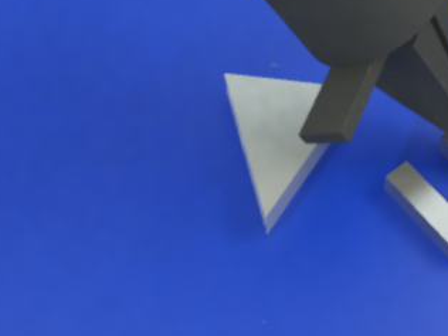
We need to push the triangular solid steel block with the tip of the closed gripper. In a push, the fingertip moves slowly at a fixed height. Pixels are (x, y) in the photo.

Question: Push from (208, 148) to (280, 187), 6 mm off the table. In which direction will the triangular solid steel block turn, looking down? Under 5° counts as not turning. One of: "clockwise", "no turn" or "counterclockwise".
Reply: counterclockwise
